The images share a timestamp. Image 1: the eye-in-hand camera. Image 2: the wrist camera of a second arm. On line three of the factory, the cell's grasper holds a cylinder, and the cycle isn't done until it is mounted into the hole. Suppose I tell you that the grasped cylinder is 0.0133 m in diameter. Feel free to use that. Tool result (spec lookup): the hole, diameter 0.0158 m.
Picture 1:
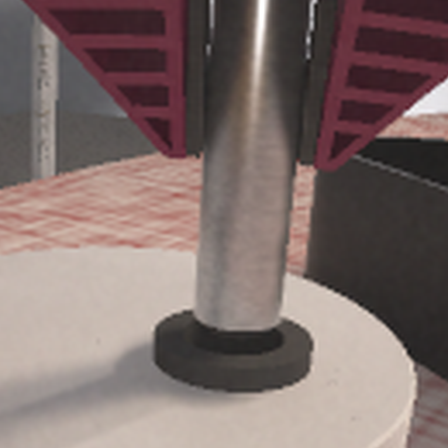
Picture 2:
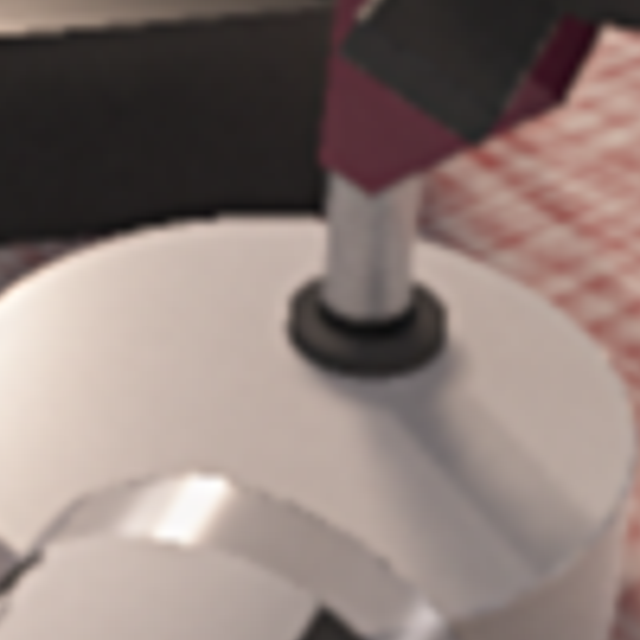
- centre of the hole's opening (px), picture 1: [233, 334]
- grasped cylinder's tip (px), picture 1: [236, 327]
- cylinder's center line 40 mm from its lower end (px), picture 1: [257, 66]
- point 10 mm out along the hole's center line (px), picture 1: [238, 273]
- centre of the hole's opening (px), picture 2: [367, 312]
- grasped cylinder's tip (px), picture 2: [365, 304]
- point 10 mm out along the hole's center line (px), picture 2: [370, 257]
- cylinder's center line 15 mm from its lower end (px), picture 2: [371, 221]
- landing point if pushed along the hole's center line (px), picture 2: [365, 310]
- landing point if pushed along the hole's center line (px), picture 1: [235, 334]
